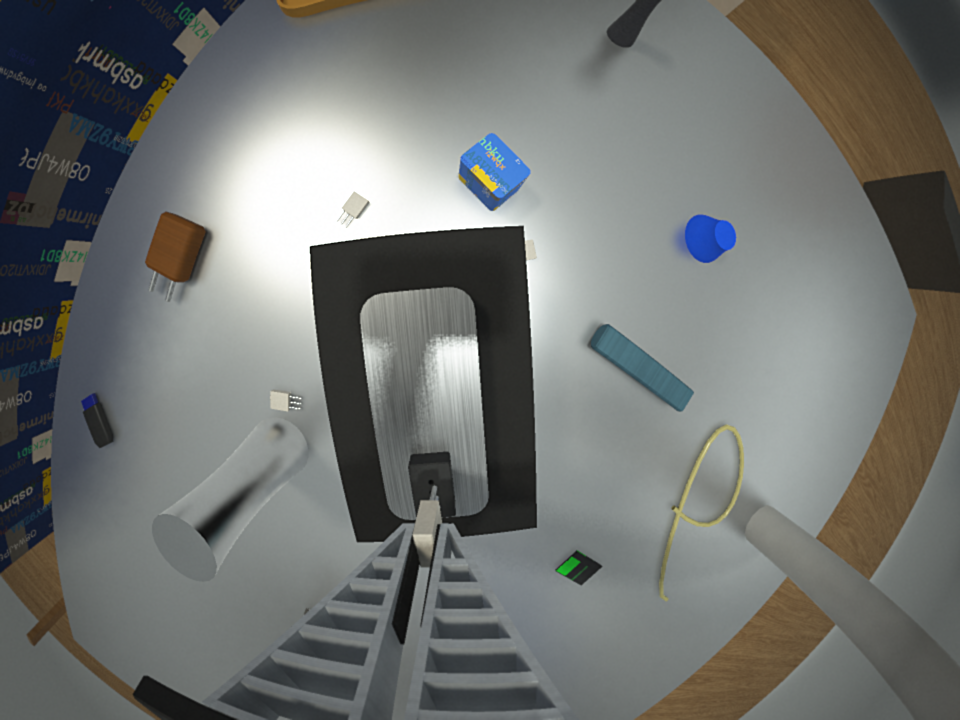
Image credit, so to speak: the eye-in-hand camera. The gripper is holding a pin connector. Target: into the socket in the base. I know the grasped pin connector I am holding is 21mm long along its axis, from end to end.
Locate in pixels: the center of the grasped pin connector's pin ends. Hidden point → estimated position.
[436, 497]
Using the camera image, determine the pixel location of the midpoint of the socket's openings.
[432, 492]
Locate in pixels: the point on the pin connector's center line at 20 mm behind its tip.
[426, 548]
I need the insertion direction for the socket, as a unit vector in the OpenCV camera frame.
[-0.09, -0.17, 0.98]
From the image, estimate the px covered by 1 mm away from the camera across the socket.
2.8
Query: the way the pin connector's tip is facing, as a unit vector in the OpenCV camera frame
[0.02, -0.31, 0.95]
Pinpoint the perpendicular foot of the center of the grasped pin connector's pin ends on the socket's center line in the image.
[431, 511]
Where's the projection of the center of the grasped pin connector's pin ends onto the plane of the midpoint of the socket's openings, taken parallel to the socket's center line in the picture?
[436, 479]
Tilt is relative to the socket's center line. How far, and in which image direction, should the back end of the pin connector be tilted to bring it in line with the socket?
6° to the right
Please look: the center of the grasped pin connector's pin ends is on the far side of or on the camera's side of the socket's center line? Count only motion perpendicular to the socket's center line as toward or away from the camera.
camera's side
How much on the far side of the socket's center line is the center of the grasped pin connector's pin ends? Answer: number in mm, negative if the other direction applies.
-5
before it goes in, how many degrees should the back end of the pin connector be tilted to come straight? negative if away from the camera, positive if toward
+8°
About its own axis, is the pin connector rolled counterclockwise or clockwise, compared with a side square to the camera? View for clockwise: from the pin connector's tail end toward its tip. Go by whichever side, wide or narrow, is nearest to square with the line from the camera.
counterclockwise
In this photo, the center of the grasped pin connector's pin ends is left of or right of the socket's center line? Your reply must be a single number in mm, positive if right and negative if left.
+1
